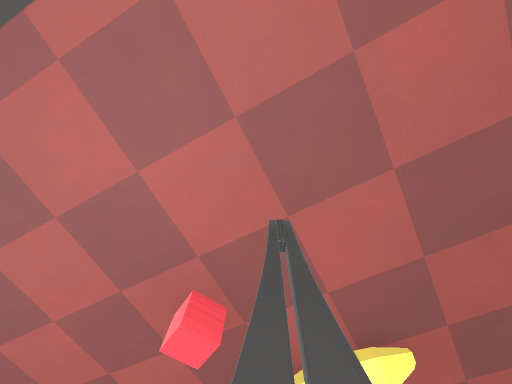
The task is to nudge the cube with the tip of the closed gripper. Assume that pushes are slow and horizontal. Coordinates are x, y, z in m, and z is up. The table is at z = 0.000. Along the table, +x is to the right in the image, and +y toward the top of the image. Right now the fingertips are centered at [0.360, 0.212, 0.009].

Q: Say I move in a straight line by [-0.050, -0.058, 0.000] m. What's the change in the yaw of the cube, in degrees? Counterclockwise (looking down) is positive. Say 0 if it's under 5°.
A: 21
